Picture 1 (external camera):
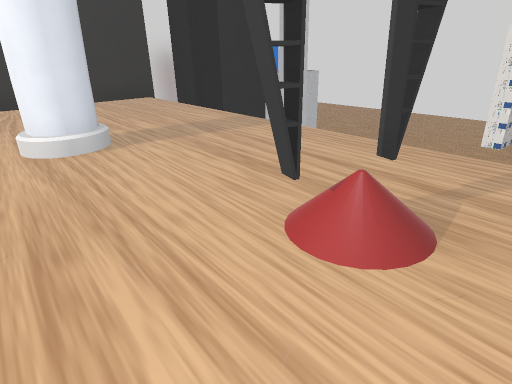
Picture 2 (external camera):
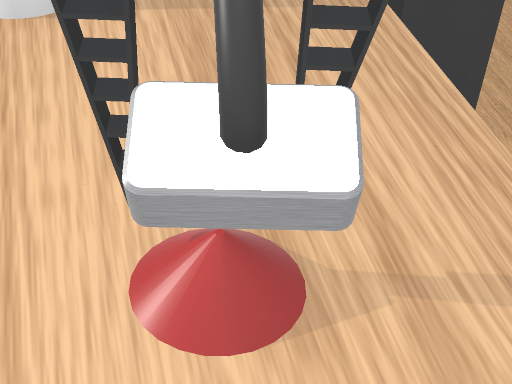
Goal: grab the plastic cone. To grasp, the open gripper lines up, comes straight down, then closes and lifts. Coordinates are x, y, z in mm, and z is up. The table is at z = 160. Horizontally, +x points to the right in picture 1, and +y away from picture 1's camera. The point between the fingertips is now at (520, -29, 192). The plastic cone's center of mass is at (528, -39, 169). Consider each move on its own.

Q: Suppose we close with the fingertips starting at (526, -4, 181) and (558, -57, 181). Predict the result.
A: It slips out of the fingers as they lift.

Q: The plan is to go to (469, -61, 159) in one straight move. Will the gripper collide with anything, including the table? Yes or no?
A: Yes

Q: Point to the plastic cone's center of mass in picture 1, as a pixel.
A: (357, 212)

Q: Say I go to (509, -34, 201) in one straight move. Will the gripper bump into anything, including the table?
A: No.

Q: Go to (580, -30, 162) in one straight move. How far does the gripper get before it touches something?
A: About 24 mm
